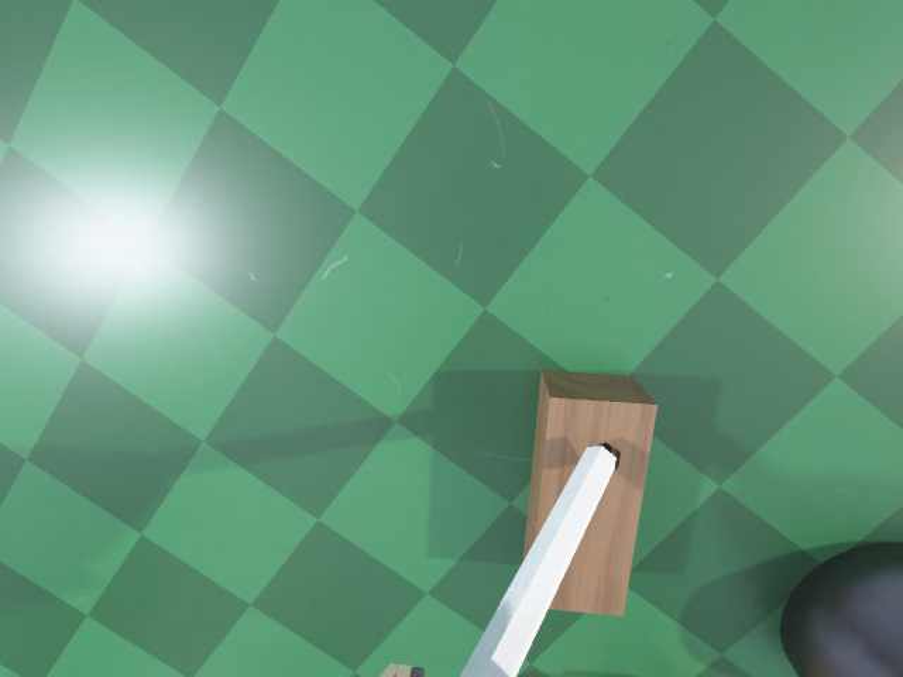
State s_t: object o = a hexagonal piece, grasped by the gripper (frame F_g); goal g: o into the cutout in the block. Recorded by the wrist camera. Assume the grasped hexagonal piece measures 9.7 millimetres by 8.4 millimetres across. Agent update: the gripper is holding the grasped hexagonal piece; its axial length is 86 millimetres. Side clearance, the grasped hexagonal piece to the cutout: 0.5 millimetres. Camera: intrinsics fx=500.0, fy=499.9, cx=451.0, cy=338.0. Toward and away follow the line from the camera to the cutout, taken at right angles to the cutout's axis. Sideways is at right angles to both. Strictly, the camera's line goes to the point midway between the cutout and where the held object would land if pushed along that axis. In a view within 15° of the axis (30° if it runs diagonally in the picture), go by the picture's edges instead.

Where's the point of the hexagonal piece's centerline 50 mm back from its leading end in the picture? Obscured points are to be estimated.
(523, 608)
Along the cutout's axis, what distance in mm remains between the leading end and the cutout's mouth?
4.7 mm
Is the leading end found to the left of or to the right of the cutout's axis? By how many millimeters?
left, 0.6 mm
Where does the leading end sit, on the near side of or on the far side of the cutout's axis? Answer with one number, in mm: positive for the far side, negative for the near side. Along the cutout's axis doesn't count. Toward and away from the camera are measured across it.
-3.4
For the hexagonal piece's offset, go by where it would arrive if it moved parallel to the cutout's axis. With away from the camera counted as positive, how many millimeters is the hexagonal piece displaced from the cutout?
-3.4 mm
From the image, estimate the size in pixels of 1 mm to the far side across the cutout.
3.1
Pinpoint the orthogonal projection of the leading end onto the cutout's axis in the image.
(606, 467)
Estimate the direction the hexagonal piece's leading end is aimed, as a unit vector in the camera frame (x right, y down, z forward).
[0.54, -0.49, 0.68]
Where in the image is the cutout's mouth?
(603, 459)
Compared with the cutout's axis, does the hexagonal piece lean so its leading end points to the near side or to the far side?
near side
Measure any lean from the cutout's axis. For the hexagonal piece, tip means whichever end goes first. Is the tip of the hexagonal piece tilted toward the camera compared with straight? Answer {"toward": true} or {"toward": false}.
{"toward": true}
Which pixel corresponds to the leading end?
(600, 458)
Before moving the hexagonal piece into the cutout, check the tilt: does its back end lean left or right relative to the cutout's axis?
left
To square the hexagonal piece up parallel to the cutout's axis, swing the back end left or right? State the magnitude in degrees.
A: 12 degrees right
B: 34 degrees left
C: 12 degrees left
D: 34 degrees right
D
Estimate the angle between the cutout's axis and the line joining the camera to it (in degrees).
31 degrees
